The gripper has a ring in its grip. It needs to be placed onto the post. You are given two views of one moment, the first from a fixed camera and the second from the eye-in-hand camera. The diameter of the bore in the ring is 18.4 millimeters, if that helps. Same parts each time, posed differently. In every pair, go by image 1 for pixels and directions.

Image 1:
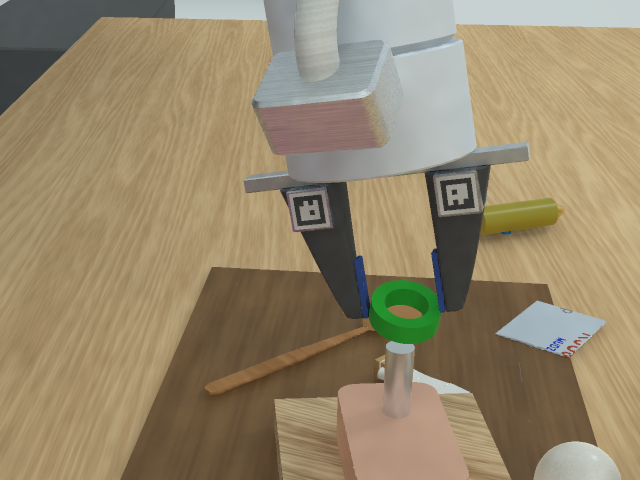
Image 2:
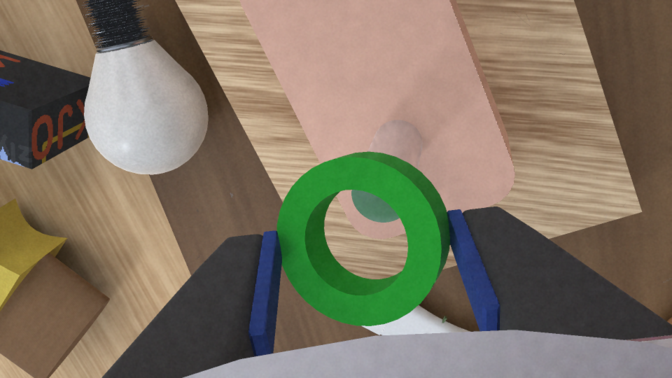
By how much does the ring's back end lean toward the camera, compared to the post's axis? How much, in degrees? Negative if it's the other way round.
16
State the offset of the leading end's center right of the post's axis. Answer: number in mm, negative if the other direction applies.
0.7
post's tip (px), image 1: (400, 346)
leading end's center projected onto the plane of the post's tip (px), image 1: (402, 345)

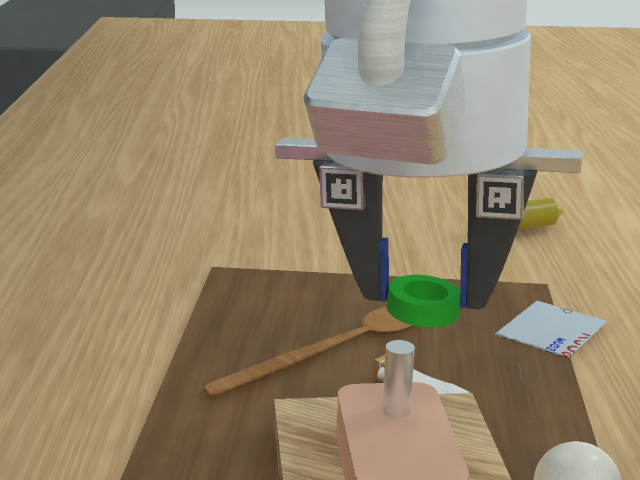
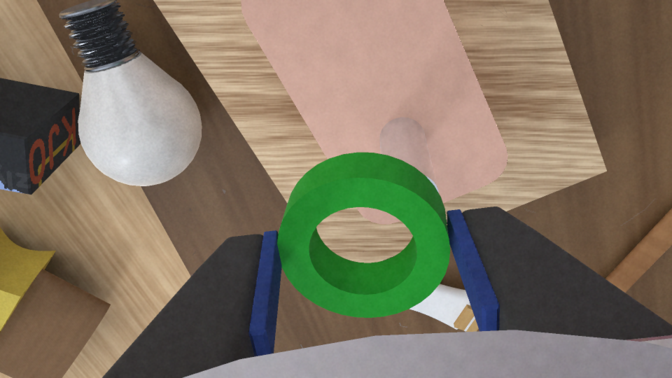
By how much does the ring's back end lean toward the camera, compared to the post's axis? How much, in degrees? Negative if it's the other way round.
0
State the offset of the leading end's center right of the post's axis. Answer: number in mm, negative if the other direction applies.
8.3
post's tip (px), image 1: (400, 346)
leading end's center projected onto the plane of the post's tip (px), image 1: (419, 360)

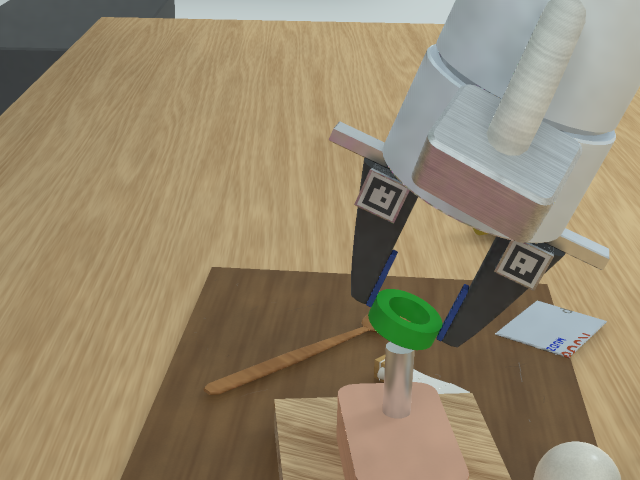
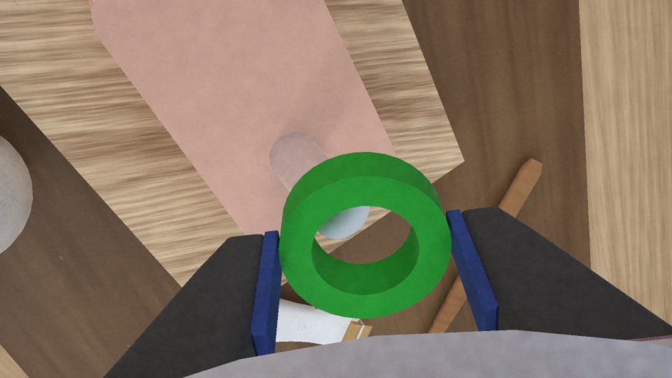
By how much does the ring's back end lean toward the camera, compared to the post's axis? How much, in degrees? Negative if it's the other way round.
4
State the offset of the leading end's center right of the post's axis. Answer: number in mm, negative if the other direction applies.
-0.3
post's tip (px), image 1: (400, 346)
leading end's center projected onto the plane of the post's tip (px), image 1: (399, 350)
